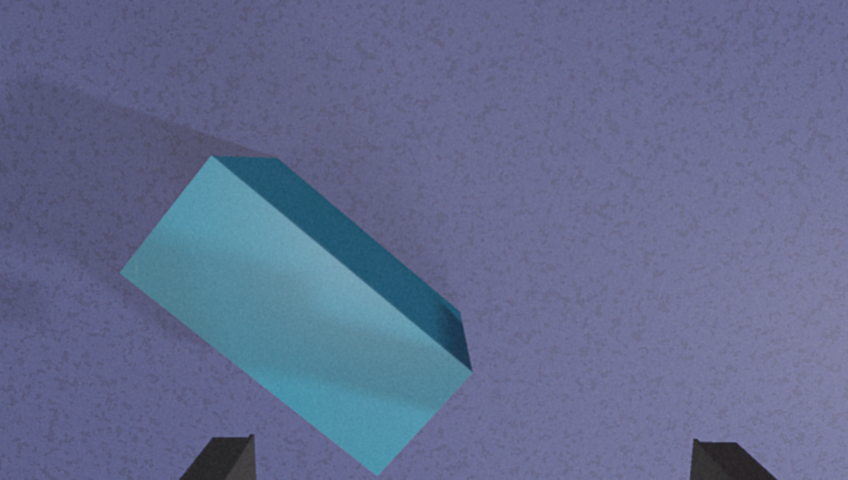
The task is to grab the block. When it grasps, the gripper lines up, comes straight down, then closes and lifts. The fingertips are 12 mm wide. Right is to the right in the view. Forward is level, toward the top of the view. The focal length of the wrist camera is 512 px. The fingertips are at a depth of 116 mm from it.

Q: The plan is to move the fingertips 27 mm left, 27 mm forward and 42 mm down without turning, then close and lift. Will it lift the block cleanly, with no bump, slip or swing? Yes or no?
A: Yes
